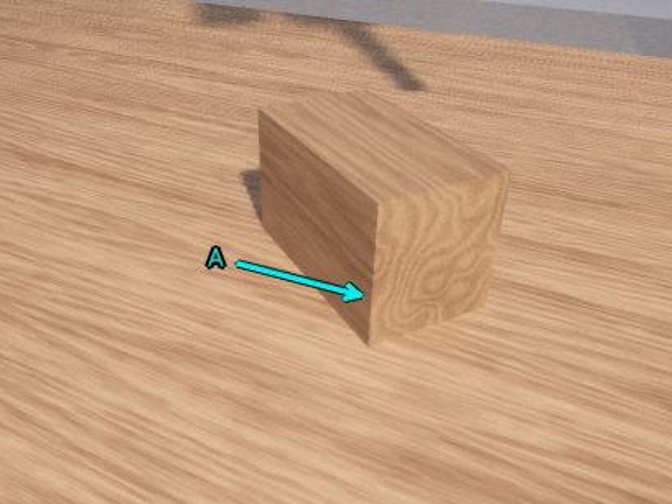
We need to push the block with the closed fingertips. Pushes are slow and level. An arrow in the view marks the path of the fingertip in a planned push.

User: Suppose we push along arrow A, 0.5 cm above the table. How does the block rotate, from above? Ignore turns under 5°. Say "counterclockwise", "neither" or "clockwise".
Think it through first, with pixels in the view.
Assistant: The push goes from (238, 263) to (359, 295).
In the view, it goes mostly right.
The center of mass is at (367, 203). Projected to the push's height, it's at (364, 250).
The push's line passes below the center of mass.
Pushing right, below the center of mass, turns it counterclockwise.
Answer: counterclockwise
